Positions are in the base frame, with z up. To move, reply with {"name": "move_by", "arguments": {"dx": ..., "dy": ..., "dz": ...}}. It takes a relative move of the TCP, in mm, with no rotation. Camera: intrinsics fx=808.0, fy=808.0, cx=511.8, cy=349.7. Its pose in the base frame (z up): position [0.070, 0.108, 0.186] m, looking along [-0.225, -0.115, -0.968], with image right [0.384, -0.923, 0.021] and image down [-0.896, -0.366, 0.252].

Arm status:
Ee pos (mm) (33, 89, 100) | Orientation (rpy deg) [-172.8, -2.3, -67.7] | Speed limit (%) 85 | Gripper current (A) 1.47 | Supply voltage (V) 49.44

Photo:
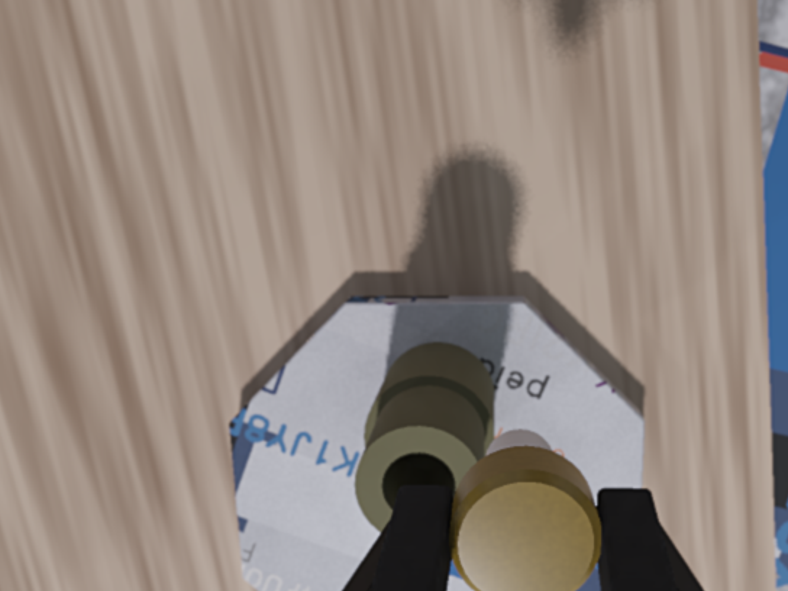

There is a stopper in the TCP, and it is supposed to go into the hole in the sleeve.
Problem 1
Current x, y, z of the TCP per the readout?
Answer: (33, 89, 100)
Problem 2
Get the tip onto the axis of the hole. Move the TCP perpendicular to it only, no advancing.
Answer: {"name": "move_by", "arguments": {"dx": -21, "dy": 9, "dz": 0}}
